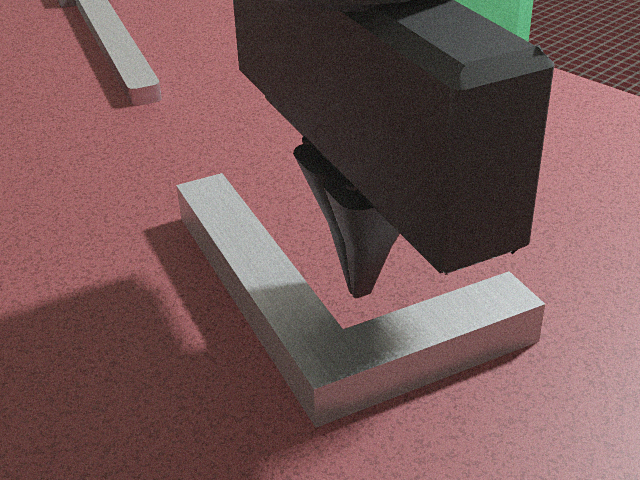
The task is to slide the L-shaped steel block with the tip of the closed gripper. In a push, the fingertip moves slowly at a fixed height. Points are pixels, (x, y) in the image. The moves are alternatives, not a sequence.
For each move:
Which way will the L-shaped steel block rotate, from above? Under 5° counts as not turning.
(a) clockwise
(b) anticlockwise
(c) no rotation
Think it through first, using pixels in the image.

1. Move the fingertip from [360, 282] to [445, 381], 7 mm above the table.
Center of mass: [319, 298]
Looking along the push, its line passes 20 mm left of the center of mass.
Pushing on the left turns it clockwise.
Answer: a

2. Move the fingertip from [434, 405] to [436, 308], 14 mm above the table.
Center of mass: [319, 298]
Looking along the push, its line passes 45 mm right of the center of mass.
Pushing on the right turns it counterclockwise.
Answer: b

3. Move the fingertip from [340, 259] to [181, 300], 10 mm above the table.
Center of mass: [319, 298]
Looking along the push, its line passes 19 mm right of the center of mass.
Pushing on the right turns it counterclockwise.
Answer: b

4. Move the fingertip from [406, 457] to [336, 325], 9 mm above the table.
Center of mass: [319, 298]
Looking along the push, its line passes 1 mm right of the center of mass.
That leaves almost no lever to turn it.
Answer: c

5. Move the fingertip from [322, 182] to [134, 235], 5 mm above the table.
Center of mass: [319, 298]
Looking along the push, its line passes 81 mm right of the center of mass.
Pushing on the right turns it counterclockwise.
Answer: b

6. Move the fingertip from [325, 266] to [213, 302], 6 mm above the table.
Center of mass: [319, 298]
Looking along the push, its line passes 20 mm right of the center of mass.
Pushing on the right turns it counterclockwise.
Answer: b

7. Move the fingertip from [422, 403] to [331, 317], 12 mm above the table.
Center of mass: [319, 298]
Looking along the push, its line passes 4 mm left of the center of mass.
That leaves almost no lever to turn it.
Answer: c

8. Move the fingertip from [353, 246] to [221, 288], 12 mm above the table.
Center of mass: [319, 298]
Looking along the push, its line passes 20 mm right of the center of mass.
Pushing on the right turns it counterclockwise.
Answer: b
